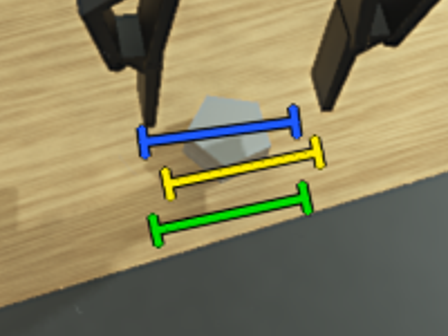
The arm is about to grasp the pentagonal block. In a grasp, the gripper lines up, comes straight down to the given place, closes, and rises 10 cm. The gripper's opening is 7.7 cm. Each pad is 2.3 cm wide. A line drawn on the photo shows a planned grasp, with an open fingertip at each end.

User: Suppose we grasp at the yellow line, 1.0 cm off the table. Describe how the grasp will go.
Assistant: It's held firmly, and lifts cleanly.
